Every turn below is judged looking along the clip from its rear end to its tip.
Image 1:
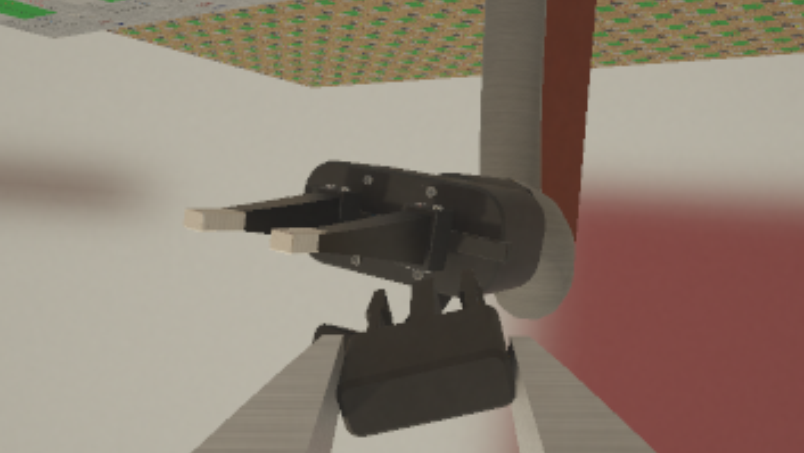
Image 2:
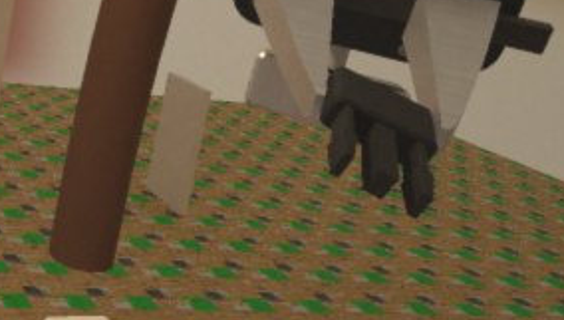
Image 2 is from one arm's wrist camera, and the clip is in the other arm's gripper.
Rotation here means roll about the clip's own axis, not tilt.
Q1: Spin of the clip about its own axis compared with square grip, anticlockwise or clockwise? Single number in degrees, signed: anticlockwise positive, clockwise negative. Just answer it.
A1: +14
